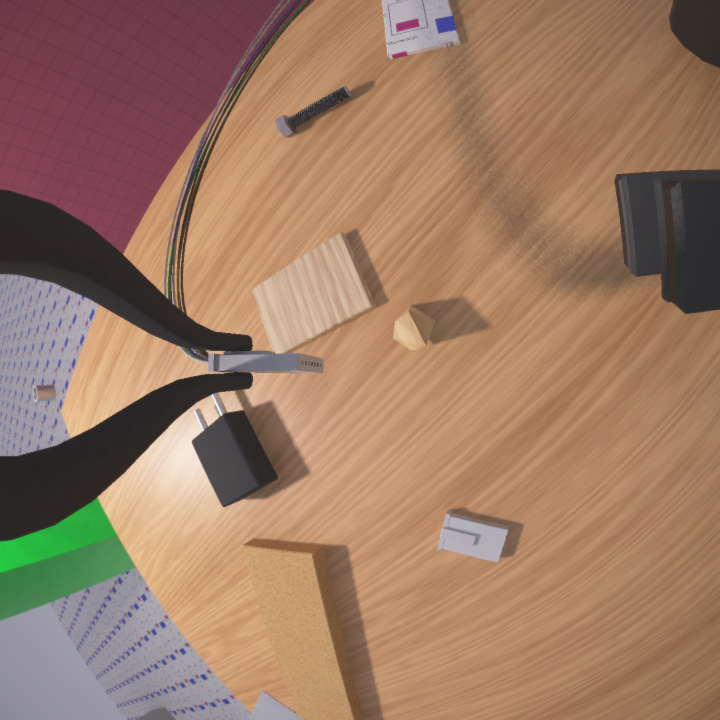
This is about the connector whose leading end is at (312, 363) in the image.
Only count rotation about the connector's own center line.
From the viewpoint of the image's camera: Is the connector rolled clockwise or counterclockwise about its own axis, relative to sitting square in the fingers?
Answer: clockwise
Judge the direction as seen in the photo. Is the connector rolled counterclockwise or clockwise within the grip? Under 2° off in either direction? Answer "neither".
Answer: clockwise
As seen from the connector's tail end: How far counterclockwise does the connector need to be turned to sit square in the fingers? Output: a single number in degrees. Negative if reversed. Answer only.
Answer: -4
